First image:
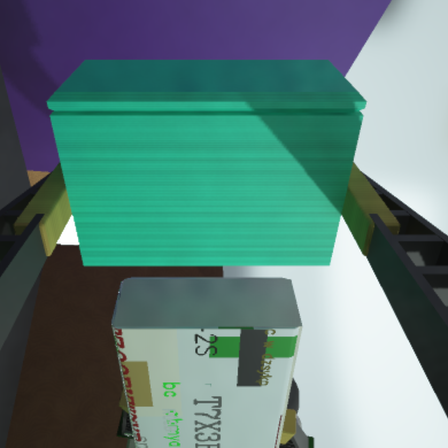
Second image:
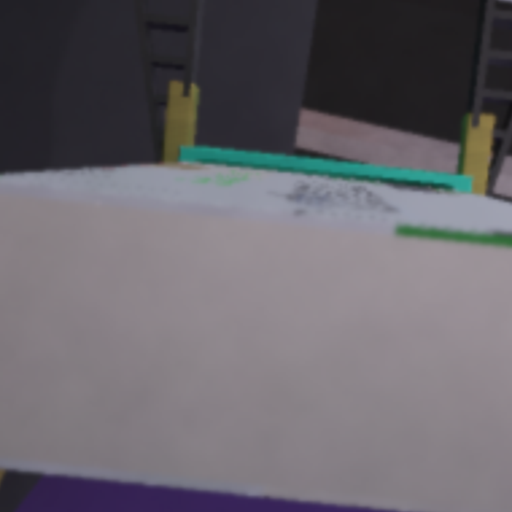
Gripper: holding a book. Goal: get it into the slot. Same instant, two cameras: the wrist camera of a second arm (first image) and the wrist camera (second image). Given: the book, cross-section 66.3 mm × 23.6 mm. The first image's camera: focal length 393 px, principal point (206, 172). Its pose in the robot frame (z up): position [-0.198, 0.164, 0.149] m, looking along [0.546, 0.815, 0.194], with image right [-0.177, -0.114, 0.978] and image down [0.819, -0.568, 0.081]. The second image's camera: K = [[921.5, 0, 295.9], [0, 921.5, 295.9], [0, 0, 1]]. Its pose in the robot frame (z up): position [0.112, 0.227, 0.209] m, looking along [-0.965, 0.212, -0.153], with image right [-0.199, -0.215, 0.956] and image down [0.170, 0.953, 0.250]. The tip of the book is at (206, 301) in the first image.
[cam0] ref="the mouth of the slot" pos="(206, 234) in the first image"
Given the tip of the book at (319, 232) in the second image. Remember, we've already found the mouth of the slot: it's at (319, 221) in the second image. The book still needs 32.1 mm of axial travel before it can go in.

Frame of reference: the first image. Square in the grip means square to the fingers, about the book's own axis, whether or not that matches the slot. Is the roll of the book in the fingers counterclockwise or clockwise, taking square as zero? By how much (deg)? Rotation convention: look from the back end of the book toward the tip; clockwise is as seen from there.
9° clockwise
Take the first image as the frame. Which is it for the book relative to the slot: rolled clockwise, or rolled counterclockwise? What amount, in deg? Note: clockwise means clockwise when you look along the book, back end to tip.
0°
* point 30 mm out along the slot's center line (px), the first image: (206, 297)
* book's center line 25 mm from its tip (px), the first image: (206, 343)
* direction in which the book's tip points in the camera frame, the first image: [0.00, -0.85, -0.52]
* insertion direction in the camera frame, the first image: [0.00, -0.85, -0.52]
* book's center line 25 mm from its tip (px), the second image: (320, 244)
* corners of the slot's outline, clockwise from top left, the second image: (187, 156), (462, 185), (449, 285), (179, 256)
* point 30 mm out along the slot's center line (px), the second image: (320, 231)
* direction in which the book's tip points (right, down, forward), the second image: [0.02, -0.15, 0.99]
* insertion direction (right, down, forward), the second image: [0.02, -0.16, 0.99]
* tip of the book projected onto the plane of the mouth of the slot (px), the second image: (318, 221)
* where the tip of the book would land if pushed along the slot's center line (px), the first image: (206, 234)
